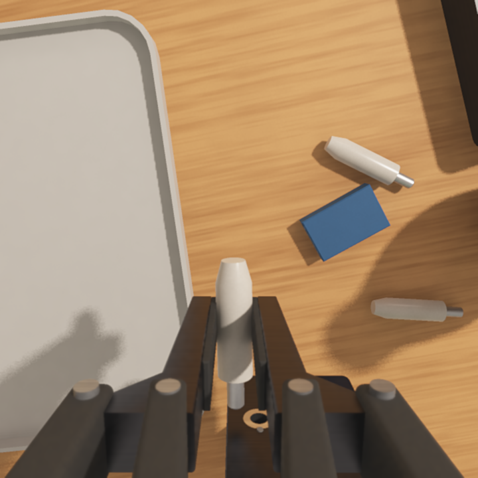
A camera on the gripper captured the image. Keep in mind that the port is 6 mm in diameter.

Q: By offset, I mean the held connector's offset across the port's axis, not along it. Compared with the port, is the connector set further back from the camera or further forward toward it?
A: Further forward
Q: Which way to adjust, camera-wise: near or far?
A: Far.
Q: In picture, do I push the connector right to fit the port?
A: Yes
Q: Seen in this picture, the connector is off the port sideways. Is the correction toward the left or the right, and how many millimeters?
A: Toward the right, 7.5 mm
